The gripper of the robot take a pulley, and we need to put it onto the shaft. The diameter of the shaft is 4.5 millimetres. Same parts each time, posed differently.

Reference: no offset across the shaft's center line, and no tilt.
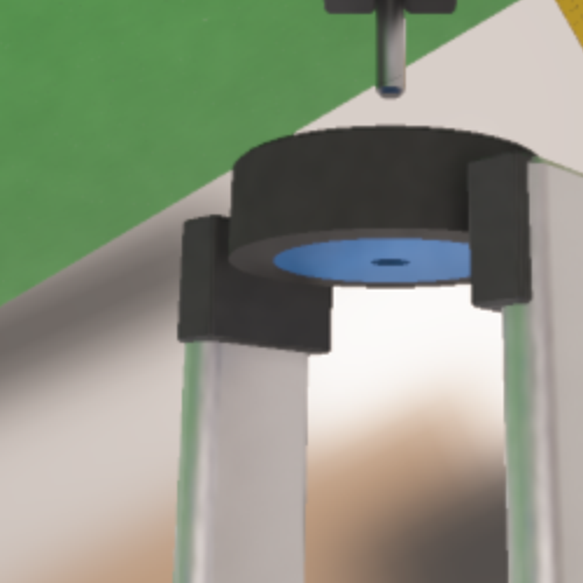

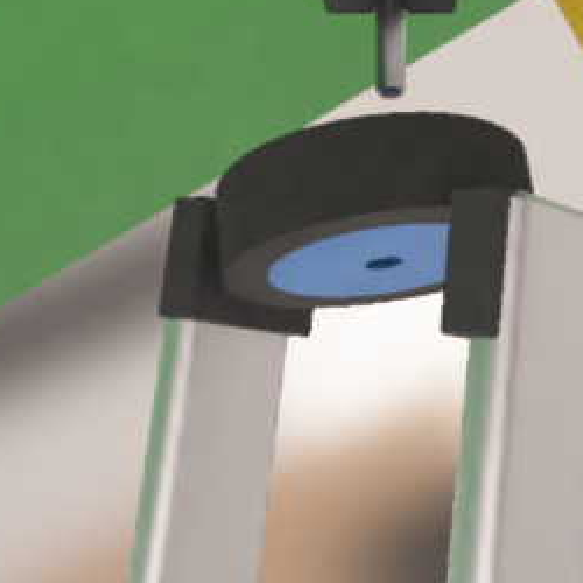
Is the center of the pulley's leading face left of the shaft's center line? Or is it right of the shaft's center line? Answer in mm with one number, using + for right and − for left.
-3

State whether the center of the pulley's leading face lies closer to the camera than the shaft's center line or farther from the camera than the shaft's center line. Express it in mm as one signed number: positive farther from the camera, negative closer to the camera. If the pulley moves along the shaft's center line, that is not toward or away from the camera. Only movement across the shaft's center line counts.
+2
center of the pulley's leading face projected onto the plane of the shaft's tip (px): (371, 99)
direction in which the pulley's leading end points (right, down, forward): [-0.14, -0.91, 0.39]

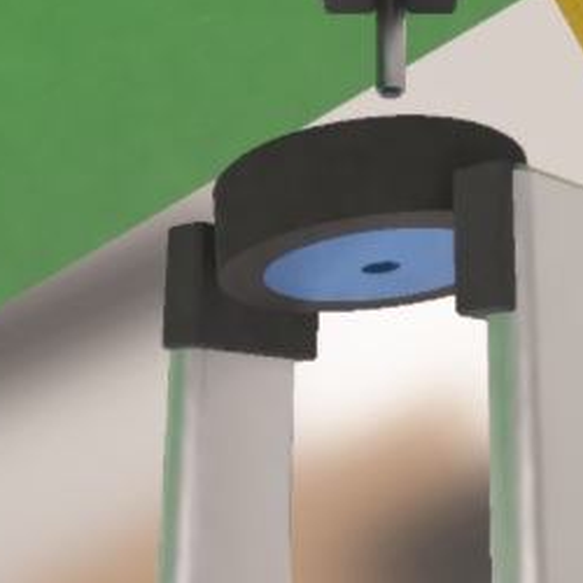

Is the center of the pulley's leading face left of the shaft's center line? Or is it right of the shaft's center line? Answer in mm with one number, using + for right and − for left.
-3

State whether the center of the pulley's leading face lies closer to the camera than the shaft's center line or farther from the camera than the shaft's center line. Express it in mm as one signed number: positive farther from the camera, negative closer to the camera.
+1
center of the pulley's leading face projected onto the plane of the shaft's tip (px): (370, 97)
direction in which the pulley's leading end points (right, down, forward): [-0.12, -0.91, 0.40]
